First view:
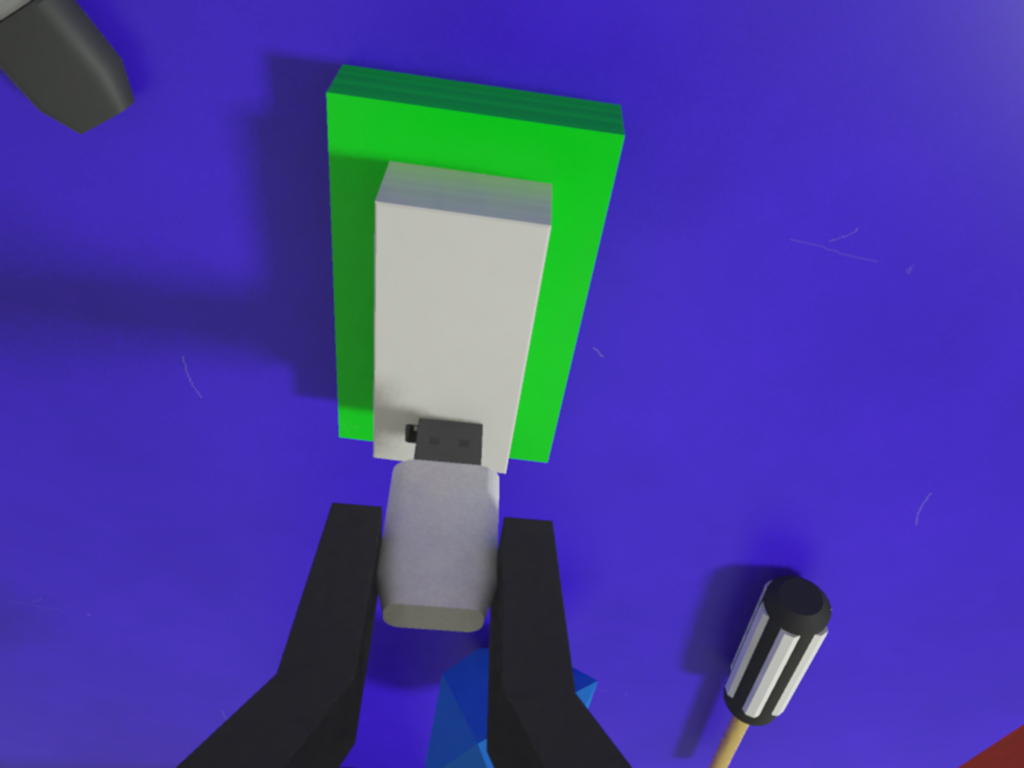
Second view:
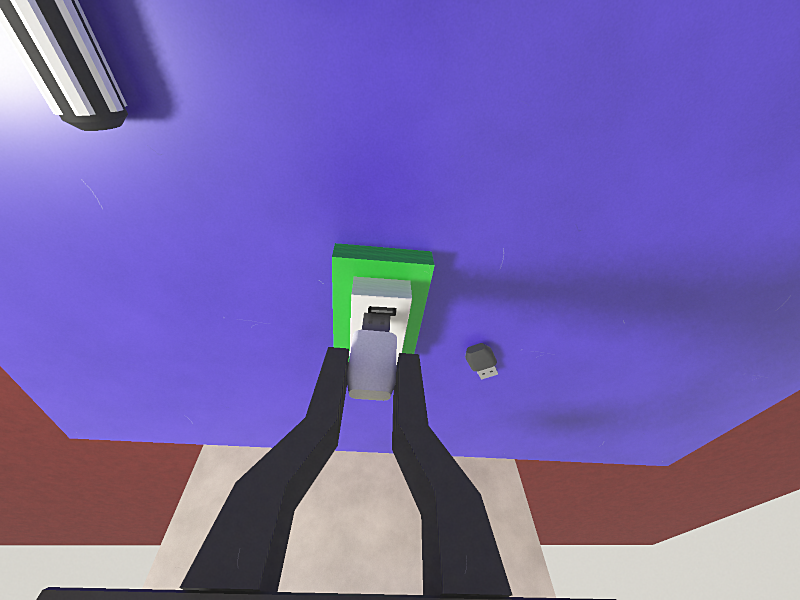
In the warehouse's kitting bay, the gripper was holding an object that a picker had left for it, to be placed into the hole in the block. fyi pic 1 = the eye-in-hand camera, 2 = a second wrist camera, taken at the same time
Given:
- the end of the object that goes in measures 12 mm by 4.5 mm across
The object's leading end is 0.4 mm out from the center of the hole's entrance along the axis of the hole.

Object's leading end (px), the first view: (450, 428)
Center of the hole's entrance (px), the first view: (438, 437)
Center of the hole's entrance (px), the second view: (382, 311)
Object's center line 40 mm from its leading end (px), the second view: (369, 394)
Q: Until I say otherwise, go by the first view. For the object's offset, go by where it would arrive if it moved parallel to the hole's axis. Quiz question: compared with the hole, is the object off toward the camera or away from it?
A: Toward it
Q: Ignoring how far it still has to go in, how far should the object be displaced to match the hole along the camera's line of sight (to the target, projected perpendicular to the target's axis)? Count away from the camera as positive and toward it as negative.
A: +3.3 mm
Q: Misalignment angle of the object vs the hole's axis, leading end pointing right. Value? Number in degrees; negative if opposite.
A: -3
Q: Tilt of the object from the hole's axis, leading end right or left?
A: Left
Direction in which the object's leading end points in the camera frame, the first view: [0.00, -0.66, 0.75]
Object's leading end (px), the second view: (376, 316)
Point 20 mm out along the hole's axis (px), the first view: (424, 521)
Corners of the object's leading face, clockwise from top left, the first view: (419, 416), (483, 422), (481, 439), (417, 434)
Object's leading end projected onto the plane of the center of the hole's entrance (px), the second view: (376, 316)
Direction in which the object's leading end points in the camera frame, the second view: [0.00, -0.66, 0.75]
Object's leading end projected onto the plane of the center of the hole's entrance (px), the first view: (450, 426)
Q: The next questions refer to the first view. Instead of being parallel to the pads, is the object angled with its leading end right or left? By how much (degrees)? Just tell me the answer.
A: 0°
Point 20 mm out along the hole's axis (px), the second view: (382, 345)
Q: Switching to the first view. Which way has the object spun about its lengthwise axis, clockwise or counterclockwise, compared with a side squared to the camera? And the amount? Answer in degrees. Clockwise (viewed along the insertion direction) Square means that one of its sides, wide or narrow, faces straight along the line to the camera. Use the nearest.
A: Clockwise, 1°
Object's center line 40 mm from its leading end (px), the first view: (433, 617)
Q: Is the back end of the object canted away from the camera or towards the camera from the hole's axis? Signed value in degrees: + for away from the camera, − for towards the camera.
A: -1
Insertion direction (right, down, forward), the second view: [-0.04, -0.65, 0.76]
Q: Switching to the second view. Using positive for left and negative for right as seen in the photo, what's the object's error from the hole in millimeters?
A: +2.4 mm
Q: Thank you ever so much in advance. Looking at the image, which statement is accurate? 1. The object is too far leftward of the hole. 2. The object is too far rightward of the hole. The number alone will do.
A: 1
